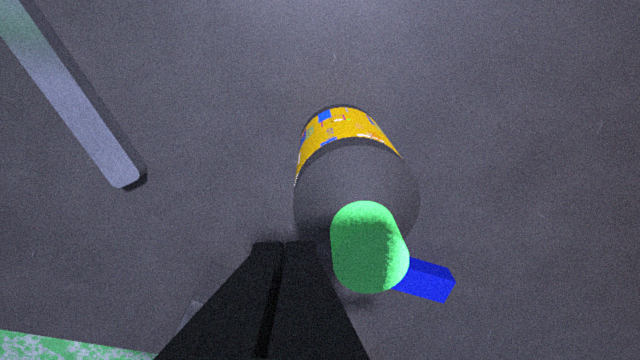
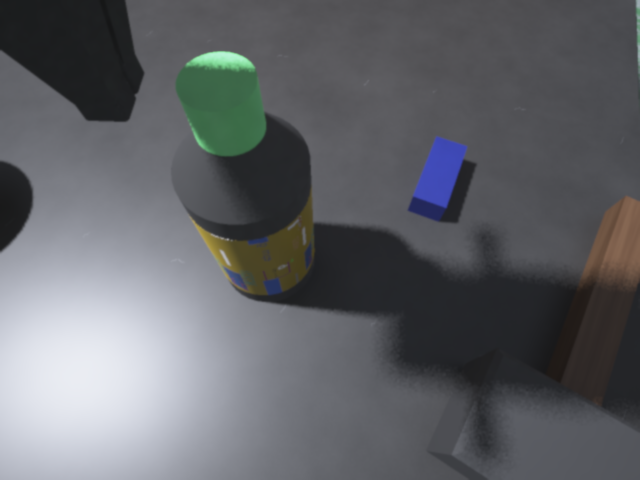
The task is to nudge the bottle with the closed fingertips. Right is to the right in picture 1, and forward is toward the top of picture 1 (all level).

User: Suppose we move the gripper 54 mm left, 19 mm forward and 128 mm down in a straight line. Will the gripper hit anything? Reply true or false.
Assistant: false
